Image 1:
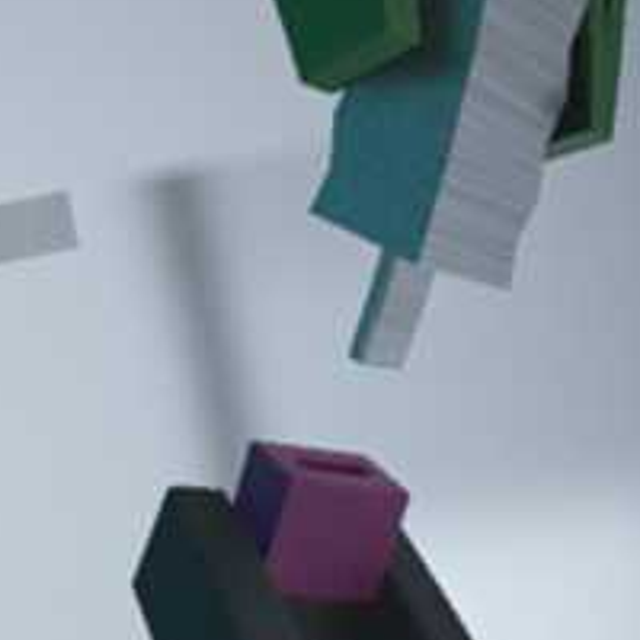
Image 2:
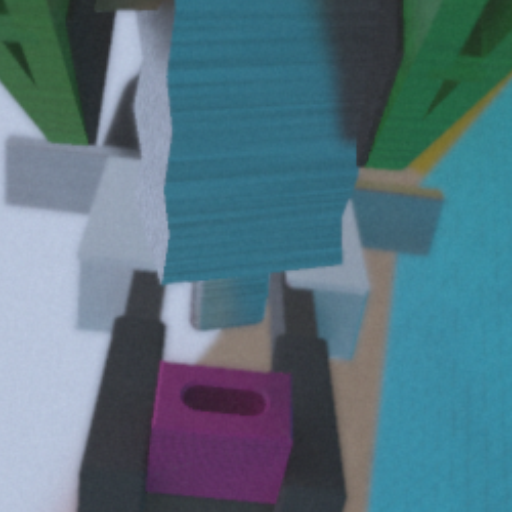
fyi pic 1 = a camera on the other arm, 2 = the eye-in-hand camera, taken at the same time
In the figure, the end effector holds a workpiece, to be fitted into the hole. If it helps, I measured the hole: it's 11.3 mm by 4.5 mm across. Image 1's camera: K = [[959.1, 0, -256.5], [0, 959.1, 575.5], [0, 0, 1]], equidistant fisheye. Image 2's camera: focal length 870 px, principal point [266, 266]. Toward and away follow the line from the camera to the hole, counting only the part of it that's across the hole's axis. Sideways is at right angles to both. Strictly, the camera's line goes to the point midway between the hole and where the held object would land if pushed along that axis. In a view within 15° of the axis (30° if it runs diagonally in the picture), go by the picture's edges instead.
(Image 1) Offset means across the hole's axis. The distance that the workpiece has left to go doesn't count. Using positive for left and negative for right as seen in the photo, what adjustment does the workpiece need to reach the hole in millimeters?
+1.8 mm
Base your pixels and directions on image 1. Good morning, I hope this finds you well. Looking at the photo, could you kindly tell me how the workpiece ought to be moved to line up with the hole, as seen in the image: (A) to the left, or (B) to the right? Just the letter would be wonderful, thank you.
A
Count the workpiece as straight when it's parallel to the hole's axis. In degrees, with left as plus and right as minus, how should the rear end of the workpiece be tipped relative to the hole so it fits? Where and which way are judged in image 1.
+5°
